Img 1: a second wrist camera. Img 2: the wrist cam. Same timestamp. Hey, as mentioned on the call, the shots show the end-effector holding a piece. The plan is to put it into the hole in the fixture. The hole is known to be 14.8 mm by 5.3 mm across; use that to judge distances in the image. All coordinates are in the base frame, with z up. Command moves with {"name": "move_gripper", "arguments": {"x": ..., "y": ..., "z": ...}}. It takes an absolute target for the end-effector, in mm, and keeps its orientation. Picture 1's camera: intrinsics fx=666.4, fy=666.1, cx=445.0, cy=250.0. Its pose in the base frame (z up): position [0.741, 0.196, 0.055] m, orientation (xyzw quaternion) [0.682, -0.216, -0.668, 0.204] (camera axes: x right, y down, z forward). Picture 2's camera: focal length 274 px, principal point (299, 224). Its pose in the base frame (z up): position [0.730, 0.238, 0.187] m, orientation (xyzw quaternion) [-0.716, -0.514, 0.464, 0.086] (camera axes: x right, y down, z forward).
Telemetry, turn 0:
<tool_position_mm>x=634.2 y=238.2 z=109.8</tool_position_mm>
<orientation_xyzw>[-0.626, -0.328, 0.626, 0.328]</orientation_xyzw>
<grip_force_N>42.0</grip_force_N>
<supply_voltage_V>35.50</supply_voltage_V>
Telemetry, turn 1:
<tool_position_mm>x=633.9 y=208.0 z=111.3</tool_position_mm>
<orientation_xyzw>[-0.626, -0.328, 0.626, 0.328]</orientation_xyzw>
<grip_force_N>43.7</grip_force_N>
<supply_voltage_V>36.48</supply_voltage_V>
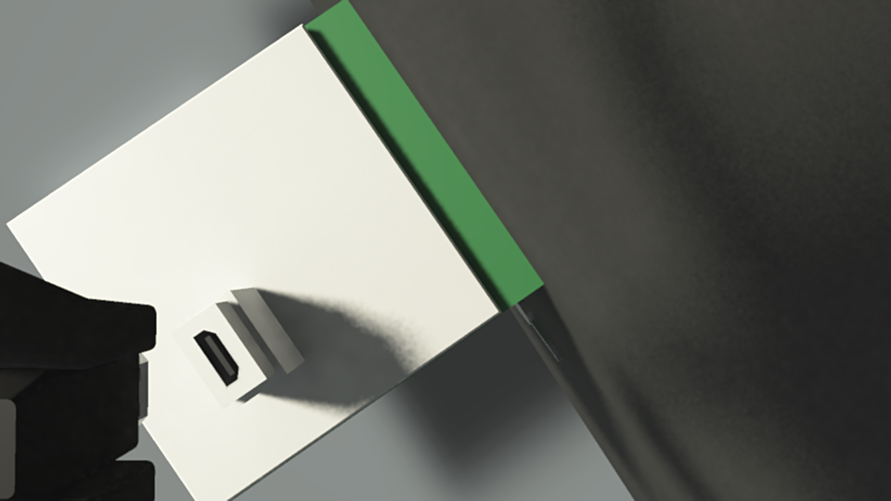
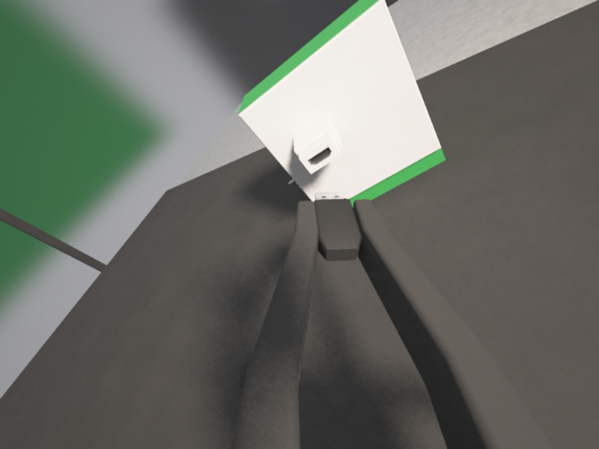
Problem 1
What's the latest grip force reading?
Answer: 43.7 N

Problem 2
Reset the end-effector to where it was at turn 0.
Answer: {"name": "move_gripper", "arguments": {"x": 634.2, "y": 238.2, "z": 109.8}}

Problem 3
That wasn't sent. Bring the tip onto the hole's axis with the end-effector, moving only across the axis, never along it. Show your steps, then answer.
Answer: Now at x=633.9 y=208.0 z=111.3
Move by x=0.0 y=-0.6 z=-0.8
x: 633.9 + 0.0 = 633.9
y: 208.0 - 0.6 = 207.4
z: 111.3 - 0.8 = 110.5
Final answer: {"name": "move_gripper", "arguments": {"x": 633.9, "y": 207.4, "z": 110.5}}

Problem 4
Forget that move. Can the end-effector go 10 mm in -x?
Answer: {"name": "move_gripper", "arguments": {"x": 623.9, "y": 208.0, "z": 111.3}}
